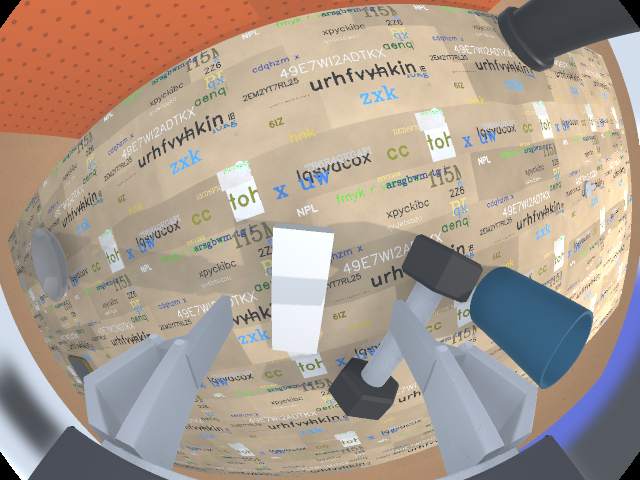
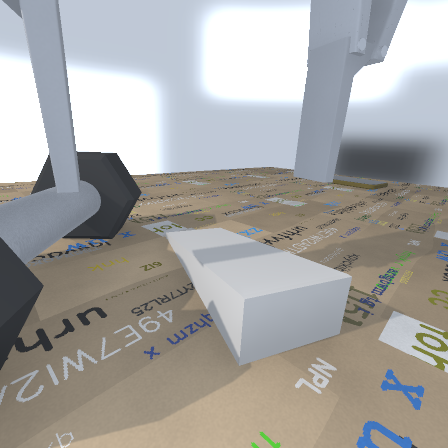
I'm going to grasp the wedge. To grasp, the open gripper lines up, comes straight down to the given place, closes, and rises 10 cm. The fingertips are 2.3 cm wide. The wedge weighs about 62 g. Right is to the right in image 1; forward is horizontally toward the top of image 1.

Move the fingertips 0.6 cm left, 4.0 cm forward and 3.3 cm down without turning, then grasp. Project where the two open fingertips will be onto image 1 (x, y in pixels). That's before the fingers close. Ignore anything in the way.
(233, 241) and (376, 245)

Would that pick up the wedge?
Yes.

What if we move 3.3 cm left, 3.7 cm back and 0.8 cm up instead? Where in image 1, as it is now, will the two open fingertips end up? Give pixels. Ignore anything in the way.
(195, 355) and (341, 367)

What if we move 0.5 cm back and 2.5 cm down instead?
(243, 301) and (381, 305)
